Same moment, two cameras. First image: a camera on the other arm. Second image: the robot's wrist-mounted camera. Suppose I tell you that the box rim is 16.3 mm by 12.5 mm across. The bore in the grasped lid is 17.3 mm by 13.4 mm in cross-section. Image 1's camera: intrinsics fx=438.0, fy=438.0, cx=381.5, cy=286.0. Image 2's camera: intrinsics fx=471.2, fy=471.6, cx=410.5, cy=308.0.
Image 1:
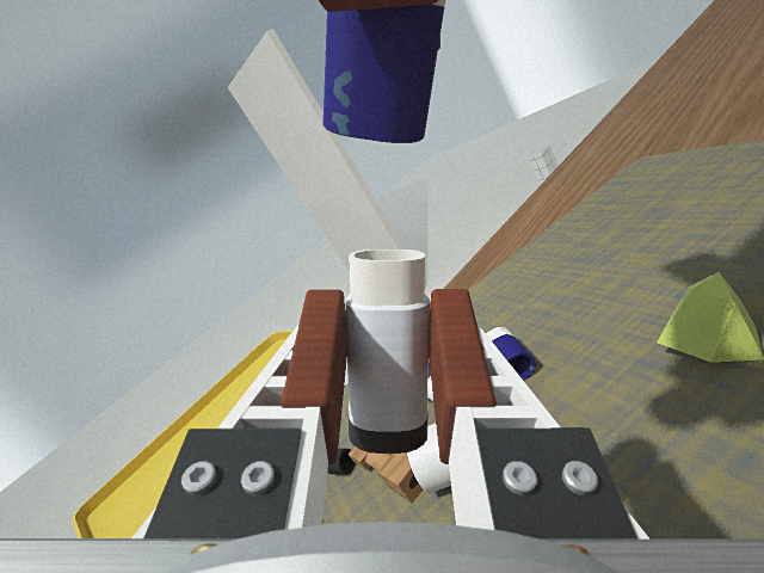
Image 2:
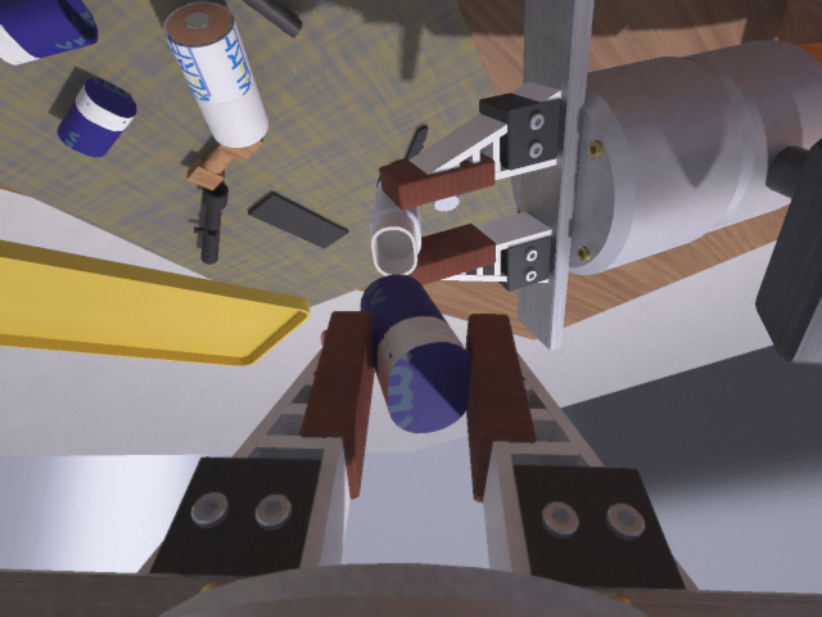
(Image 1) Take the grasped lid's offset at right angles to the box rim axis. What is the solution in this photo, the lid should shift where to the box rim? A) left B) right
B

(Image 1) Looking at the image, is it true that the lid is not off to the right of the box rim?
Yes

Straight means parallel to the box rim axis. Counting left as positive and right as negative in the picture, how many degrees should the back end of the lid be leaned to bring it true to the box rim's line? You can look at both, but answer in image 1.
7°

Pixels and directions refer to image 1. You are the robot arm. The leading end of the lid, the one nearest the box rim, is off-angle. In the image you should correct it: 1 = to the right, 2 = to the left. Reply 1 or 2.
1

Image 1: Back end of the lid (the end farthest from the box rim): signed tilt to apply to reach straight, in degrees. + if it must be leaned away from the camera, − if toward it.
16°
